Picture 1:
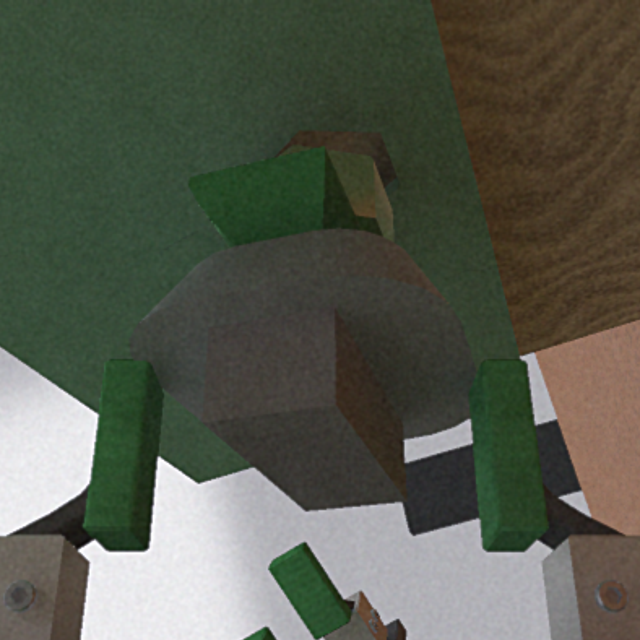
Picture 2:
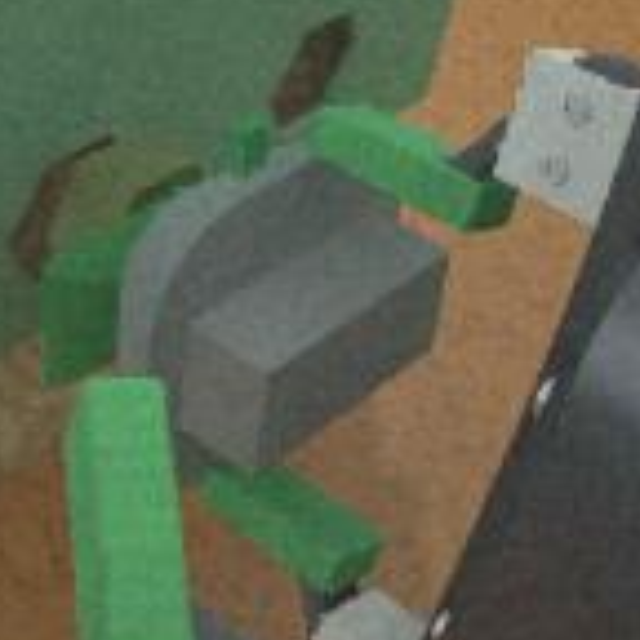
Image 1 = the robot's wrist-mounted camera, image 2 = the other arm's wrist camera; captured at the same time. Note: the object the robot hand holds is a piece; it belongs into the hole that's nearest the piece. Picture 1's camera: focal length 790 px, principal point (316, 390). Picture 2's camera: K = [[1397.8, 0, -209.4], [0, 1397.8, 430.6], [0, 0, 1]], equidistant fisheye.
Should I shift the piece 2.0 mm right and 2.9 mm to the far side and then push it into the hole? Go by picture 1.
Not yet. Tilt the piece's rear end 9.7 degrees right and 2.7 degrees to the near side, pivoting on its leading end. Then make that move, and guide it straight in.
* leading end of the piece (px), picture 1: (317, 194)
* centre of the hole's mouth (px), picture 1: (326, 184)
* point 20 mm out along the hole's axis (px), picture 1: (345, 267)
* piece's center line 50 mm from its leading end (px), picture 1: (317, 450)
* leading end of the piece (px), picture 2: (104, 209)
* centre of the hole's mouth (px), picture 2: (71, 209)
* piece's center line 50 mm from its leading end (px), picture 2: (342, 351)
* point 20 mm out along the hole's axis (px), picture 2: (157, 276)
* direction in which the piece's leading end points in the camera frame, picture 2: [-0.55, -0.50, 0.67]
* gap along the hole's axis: 4.4 mm
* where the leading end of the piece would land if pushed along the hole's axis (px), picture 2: (86, 195)
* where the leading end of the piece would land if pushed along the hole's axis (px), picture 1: (313, 176)
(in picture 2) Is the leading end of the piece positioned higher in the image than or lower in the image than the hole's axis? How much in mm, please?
higher, 3.4 mm
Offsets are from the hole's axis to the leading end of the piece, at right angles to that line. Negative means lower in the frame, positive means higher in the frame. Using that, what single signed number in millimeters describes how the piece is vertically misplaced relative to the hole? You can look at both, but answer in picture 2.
+3.4 mm
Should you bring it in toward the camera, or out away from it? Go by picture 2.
In toward the camera
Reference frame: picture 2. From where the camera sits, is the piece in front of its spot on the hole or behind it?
behind
